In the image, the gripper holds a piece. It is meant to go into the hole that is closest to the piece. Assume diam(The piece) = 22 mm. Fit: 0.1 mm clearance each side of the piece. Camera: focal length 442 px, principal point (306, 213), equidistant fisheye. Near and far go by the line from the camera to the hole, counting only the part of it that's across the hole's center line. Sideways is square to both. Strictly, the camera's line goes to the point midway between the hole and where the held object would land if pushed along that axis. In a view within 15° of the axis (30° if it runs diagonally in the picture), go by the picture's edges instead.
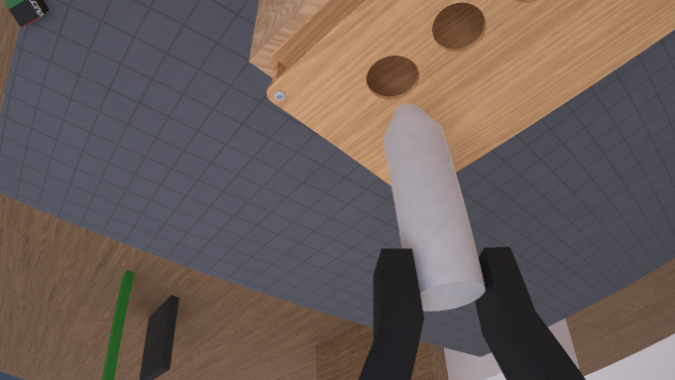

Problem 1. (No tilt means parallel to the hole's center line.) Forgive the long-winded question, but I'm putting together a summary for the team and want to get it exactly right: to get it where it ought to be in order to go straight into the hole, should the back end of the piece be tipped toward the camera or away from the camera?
Toward

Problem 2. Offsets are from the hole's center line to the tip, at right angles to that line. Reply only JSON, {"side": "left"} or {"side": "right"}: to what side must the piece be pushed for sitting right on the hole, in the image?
{"side": "left"}

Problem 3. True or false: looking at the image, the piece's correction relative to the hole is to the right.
False

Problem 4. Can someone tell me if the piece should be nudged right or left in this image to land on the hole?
It should be nudged left.
